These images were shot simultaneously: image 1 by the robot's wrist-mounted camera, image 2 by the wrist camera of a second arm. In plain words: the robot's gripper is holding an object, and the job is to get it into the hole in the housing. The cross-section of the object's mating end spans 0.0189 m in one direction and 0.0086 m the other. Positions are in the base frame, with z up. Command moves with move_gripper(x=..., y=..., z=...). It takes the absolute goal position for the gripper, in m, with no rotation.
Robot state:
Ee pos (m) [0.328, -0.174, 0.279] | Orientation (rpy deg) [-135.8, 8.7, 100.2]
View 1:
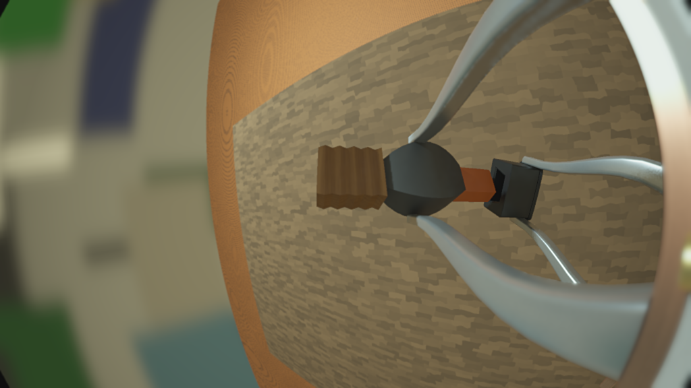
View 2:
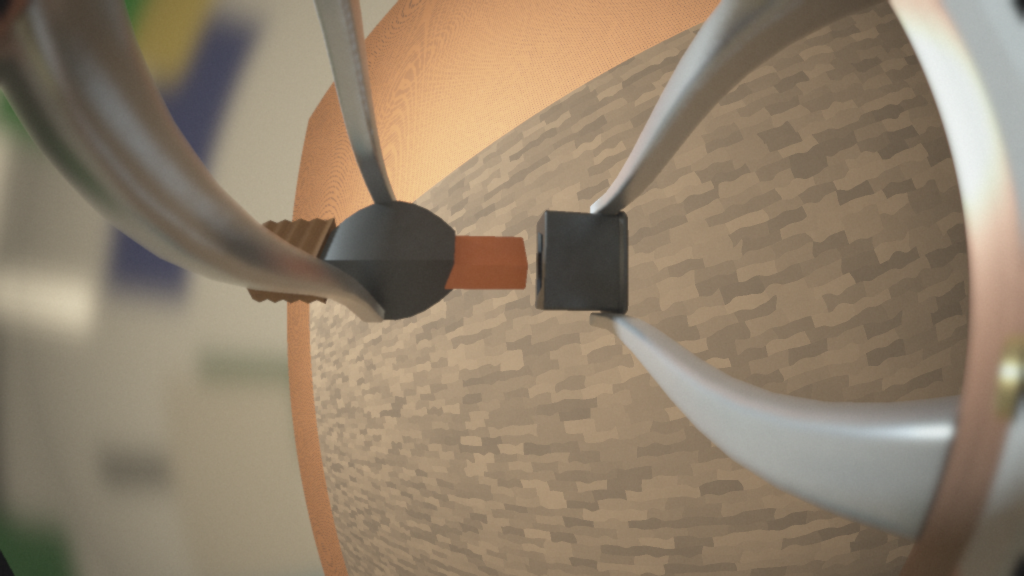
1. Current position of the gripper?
[0.328, -0.174, 0.279]
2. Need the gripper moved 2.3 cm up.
move_gripper(x=0.328, y=-0.174, z=0.302)
